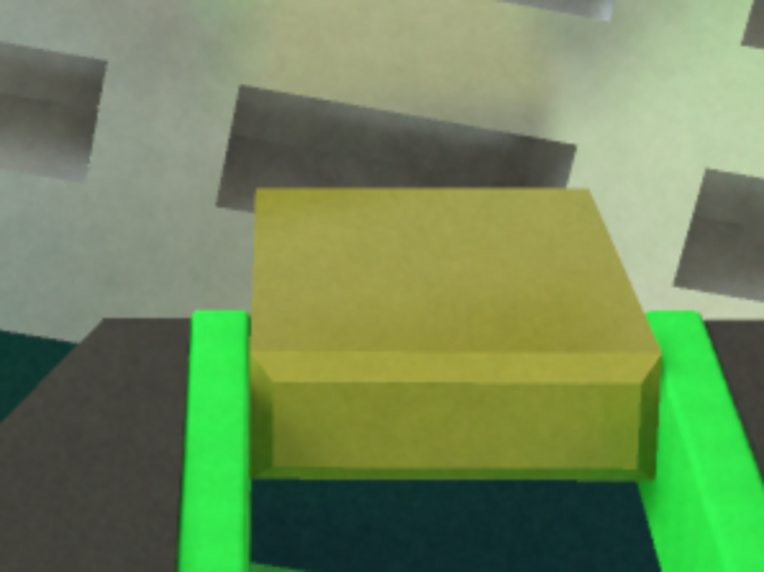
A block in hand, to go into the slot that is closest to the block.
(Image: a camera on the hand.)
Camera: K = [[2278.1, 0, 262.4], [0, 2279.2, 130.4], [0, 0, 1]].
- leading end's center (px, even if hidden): [420, 235]
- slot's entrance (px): [395, 175]
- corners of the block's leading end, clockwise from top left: [274, 200], [567, 201], [564, 270], [274, 269]
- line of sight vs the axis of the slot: 23°
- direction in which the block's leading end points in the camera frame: [0.01, -0.27, 0.96]
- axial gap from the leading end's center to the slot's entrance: 0.0055 m
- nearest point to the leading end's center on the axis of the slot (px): [402, 218]
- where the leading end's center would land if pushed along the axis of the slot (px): [412, 192]
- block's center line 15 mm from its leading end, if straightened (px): [445, 378]
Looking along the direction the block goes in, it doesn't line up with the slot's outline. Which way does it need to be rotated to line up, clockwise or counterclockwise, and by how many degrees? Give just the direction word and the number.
clockwise 11
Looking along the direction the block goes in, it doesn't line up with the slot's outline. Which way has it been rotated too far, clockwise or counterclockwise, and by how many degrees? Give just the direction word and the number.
counterclockwise 11
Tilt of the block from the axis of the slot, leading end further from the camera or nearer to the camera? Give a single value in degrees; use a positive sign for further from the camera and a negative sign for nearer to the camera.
6
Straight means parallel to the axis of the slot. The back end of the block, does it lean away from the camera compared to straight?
No
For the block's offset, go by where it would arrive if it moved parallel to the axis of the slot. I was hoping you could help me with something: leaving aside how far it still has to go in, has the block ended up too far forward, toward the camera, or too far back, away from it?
back
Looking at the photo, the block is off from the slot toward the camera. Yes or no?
No
